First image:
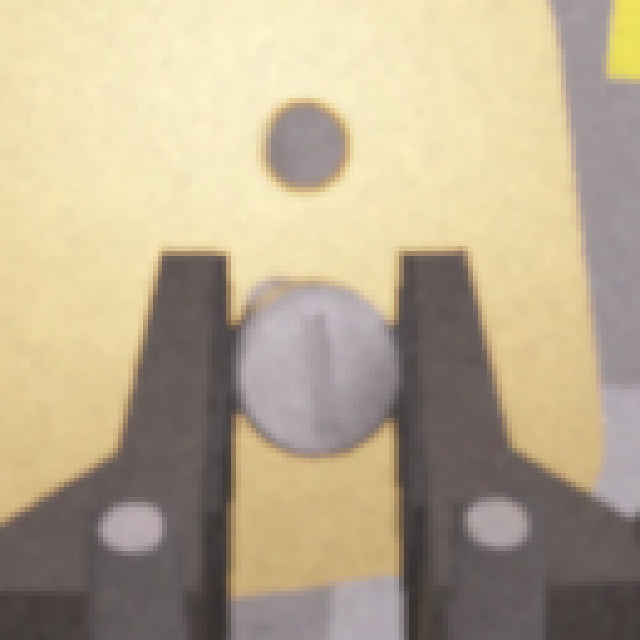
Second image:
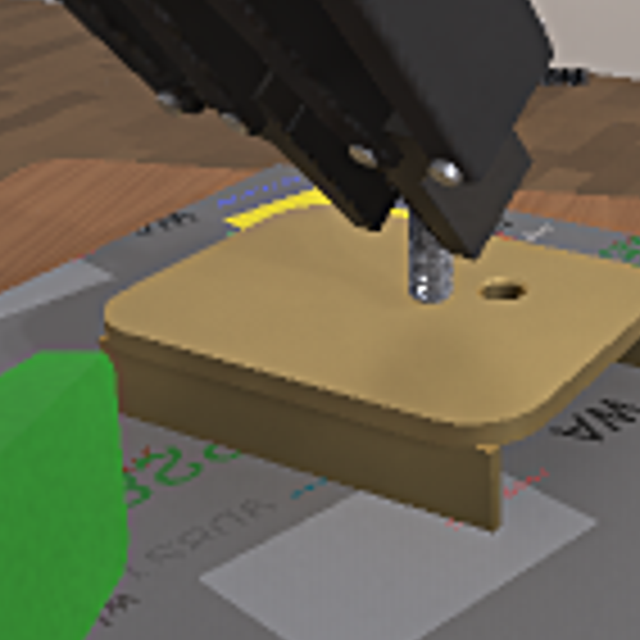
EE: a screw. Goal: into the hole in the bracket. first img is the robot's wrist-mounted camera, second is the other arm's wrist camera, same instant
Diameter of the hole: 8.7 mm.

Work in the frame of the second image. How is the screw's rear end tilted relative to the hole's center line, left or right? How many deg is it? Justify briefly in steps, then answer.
Tip at (430, 292)
10 mm back along its center line: (430, 244)
If it were straight, that would be at (428, 241)
The difference has a component of 2.4 px right
At about 5.73 px/mm, that's 2.4 / 5.73 = 0.4 mm
Its rear end leans asin(0.4 / 10) = 2° that way, so its tip points left
=> Right, 2°
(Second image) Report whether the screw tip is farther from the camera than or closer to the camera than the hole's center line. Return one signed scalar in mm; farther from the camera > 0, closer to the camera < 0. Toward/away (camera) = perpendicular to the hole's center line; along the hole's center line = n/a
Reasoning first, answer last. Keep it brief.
Tip at (430, 292), hole at (502, 288)
Gap along the axis ≈ 4.9 mm
Pushed straight in, it lands at (431, 317)
Its miss has a component of 26.2 px closer to the camera
Scale that way ≈ 2.33 px/mm
Offset = 26.2 / 2.33 = 11.2 mm
=> -11.2
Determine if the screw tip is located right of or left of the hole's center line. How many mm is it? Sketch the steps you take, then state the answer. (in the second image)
Tip at (430, 292), hole at (502, 288)
Gap along the axis ≈ 4.9 mm
Pushed straight in, it lands at (431, 317)
Its miss has a component of 71.2 px left
Scale that way ≈ 5.45 px/mm
Offset = 71.2 / 5.45 = 13.1 mm
=> Left, 13.1 mm
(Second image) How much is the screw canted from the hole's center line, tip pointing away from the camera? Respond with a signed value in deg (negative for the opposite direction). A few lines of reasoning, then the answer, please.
If it were straight, the screw would be seen about 65° from end-on
It's seen about 57° from end-on
Its rear end leans 65 - 57 = 8° closer to the camera, so its tip points farther from the camera
=> 8
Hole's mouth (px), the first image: (304, 146)
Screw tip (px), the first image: (278, 310)
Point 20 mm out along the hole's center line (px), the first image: (304, 146)
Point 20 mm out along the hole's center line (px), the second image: (499, 189)
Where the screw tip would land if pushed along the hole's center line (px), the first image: (279, 306)
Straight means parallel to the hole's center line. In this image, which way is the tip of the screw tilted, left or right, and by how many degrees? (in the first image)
Left, 7 degrees
